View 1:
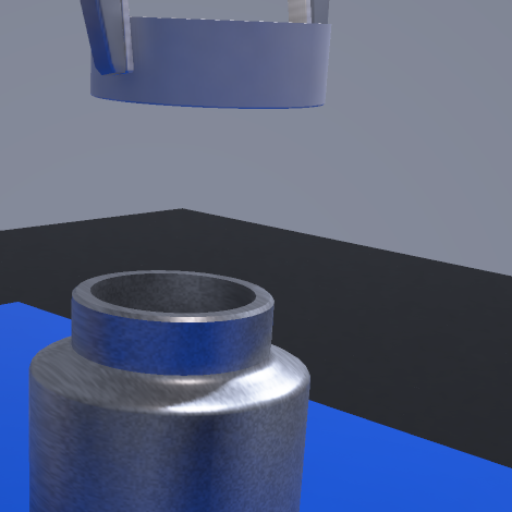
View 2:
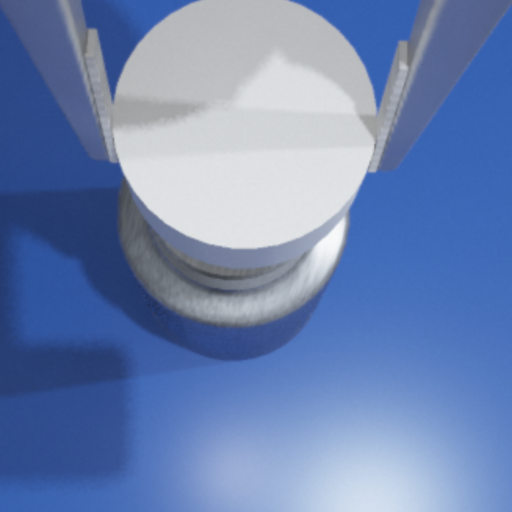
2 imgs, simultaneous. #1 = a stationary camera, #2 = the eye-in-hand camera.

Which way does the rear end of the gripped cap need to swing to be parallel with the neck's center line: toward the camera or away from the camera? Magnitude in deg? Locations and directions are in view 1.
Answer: 0 degrees
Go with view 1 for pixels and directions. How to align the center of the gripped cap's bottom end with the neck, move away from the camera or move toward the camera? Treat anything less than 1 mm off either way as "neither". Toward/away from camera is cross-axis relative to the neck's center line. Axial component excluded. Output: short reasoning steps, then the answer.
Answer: View 1: lower end at (207, 98), neck at (173, 291)
View 2: lower end at (243, 150), neck at (233, 191)
Let g be the gap along the axis, d the offset away from view 1's camera, and s the offset to the right in view 1
s ≈ 5.1 mm
In view 1 it looks 37.6 mm out along the axis: 0.97 g + 0.24 d = 37.6
In view 2 it looks 1.9 mm across the axis (right is positive): 0.69 d + 0.72 s = 1.9
Solving: g = 39.4 mm, d = -2.6 mm
=> Away
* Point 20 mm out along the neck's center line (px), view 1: (177, 195)
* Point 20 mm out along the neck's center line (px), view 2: (233, 160)
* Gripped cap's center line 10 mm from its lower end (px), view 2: (244, 129)
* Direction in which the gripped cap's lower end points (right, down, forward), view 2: [-0.01, 0.09, 1.00]
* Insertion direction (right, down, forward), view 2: [-0.01, 0.09, 1.00]
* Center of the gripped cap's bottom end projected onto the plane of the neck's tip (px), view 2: (241, 214)
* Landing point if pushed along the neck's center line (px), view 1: (197, 295)
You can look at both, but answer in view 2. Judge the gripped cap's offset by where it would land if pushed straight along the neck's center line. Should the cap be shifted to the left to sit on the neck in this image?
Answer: Yes
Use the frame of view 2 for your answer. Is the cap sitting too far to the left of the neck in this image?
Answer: No
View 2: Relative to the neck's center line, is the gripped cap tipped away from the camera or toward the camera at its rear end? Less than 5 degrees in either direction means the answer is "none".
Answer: none
